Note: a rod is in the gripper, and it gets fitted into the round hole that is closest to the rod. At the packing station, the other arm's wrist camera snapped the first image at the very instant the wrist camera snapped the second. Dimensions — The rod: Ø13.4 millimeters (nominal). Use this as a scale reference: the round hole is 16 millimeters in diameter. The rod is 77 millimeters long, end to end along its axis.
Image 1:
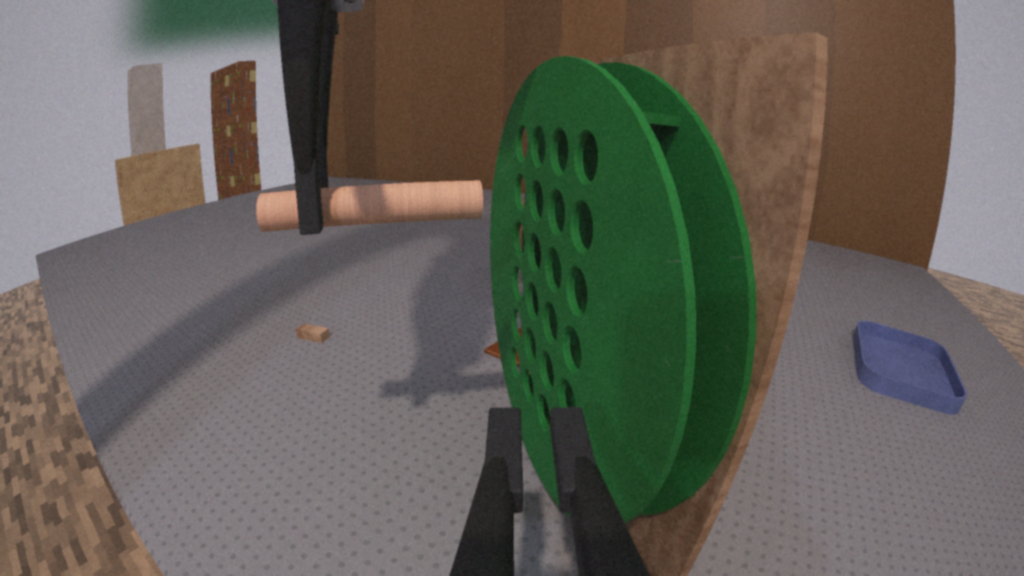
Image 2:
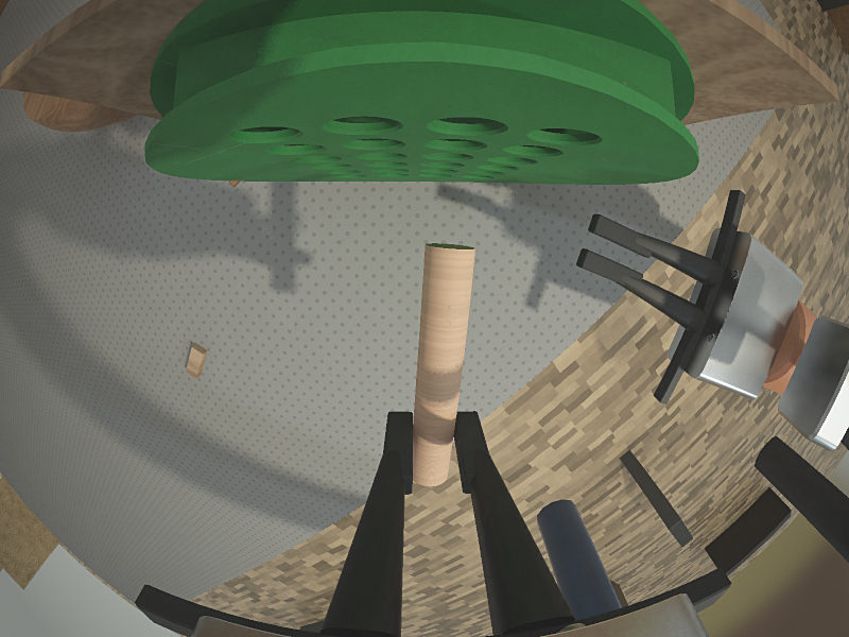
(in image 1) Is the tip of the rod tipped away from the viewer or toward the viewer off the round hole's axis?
Toward
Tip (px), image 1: [479, 199]
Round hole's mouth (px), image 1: [555, 212]
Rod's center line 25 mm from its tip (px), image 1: [408, 202]
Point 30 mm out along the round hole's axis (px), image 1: [475, 215]
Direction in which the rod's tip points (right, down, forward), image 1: [0.97, -0.06, 0.22]
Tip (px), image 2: [450, 246]
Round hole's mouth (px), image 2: [455, 145]
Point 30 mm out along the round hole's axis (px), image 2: [454, 250]
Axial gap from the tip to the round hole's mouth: 28.2 mm
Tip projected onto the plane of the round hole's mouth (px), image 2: [451, 141]
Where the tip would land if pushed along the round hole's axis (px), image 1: [554, 197]
